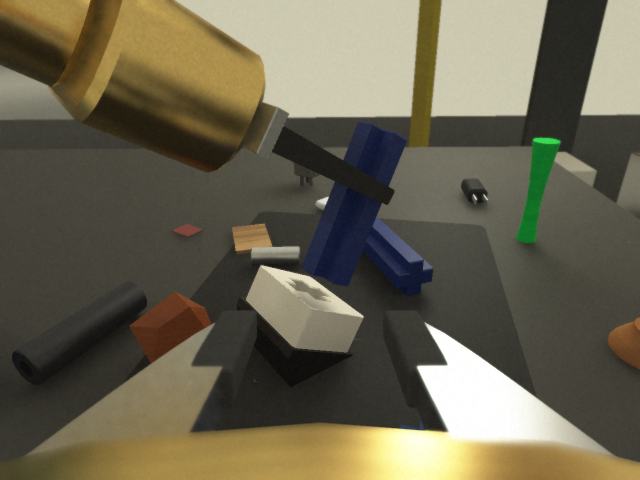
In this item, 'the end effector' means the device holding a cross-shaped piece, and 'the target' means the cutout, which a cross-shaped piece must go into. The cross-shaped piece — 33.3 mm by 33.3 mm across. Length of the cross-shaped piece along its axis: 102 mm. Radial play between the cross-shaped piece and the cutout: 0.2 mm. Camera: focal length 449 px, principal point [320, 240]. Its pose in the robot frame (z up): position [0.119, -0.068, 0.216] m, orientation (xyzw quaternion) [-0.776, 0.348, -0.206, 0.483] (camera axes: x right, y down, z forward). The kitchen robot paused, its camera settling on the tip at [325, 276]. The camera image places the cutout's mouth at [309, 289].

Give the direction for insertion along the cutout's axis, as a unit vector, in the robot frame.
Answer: [-0.50, 0.11, -0.86]
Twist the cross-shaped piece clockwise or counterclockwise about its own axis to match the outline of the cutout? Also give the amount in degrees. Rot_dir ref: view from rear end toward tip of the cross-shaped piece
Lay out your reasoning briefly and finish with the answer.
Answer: Across its tip, its midline runs from [307, 272] to [341, 279]
Matched to the cutout, that would run from [307, 272] to [340, 279]
So it's rolled about 0°
Answer: 0°
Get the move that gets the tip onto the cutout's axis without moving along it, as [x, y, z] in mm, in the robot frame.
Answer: [11.7, 16.4, -4.7]
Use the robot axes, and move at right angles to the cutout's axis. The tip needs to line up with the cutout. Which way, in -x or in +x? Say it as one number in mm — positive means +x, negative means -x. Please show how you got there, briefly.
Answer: Move right ≈ -6.3 mm, along [0.45, -0.81, -0.37]
Move away from the camera ≈ 19.7 mm, along [0.74, 0.57, -0.36]
x: -6.3 × 0.45 + 19.7 × 0.74 = 11.7 mm
Answer: +11.7
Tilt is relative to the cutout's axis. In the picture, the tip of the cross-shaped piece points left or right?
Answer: right
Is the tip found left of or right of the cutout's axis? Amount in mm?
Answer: Right, 6.3 mm
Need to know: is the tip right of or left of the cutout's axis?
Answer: Right
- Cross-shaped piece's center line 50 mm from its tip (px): [352, 206]
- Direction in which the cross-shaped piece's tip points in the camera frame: [-0.36, 0.92, 0.11]
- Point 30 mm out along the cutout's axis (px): [326, 251]
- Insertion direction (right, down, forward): [-0.40, 0.91, 0.12]
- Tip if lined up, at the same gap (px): [318, 267]
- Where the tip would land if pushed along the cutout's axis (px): [314, 299]
